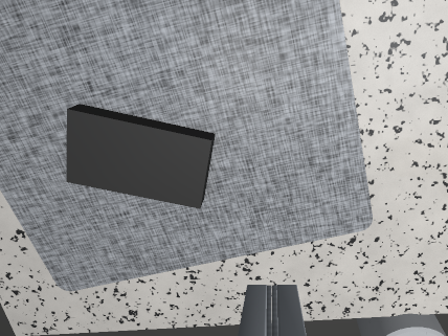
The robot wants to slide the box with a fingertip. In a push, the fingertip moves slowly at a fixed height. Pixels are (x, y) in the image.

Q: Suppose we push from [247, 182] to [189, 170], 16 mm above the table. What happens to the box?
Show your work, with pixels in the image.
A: In the image, it goes mostly left.
The center of mass is at [141, 157].
The push's line passes through the center of mass.
Pushing left, through the center of mass, slides it with almost no turn.
Answer: It slides along with almost no turn.
